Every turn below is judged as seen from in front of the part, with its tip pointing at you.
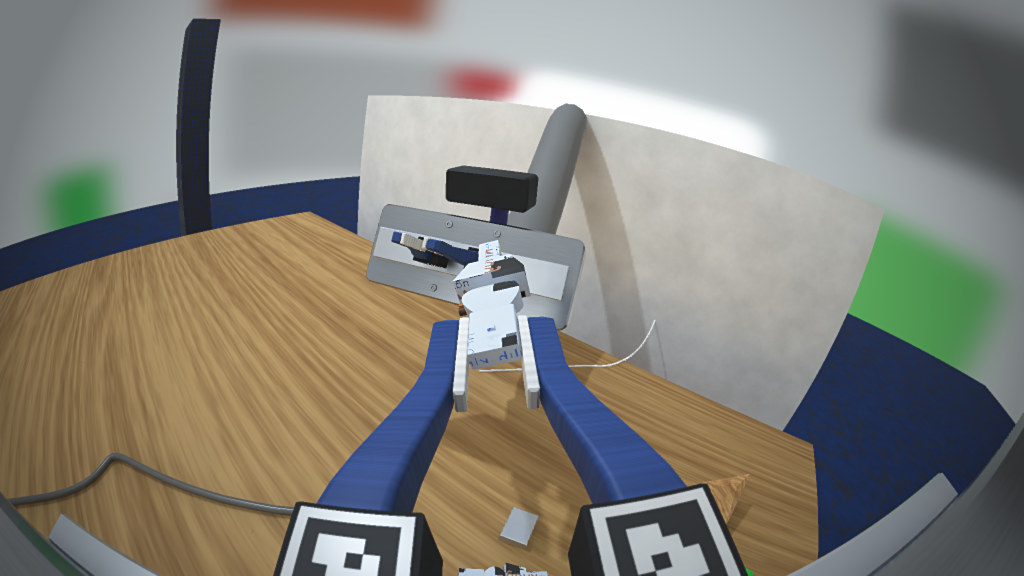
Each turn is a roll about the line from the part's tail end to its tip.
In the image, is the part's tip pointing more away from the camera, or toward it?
Away
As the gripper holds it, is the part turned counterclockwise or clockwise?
Clockwise
